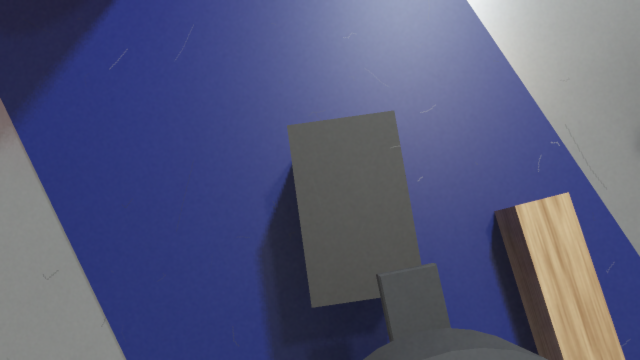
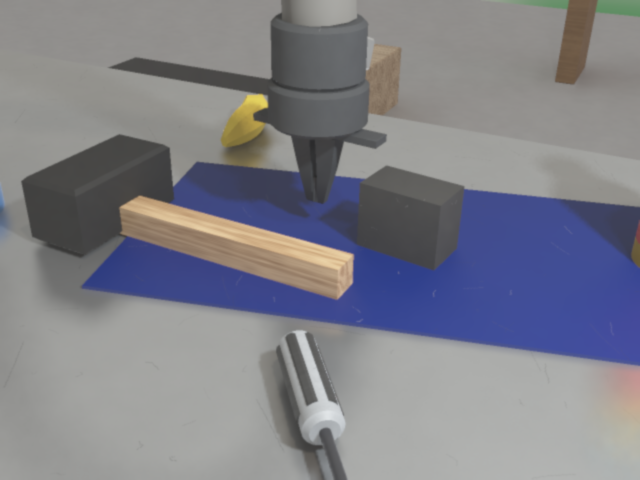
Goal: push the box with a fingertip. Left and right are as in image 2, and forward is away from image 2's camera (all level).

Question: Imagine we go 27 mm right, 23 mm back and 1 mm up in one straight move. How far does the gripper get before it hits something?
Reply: About 27 mm
